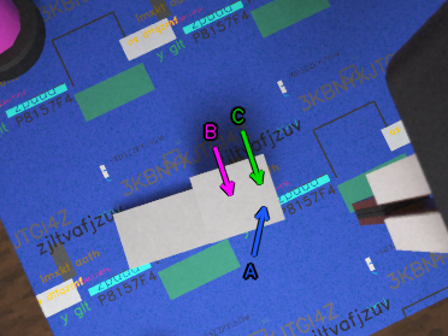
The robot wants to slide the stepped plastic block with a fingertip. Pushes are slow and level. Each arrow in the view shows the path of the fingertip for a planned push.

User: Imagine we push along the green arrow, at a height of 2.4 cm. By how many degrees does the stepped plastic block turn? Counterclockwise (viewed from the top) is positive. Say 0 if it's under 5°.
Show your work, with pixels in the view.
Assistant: The push goes from (243, 132) to (259, 182).
In the view, it goes mostly down.
The center of mass is at (222, 207).
The push's line passes right of the center of mass.
Pushing down, right of the center of mass, turns it clockwise.
Answer: -22
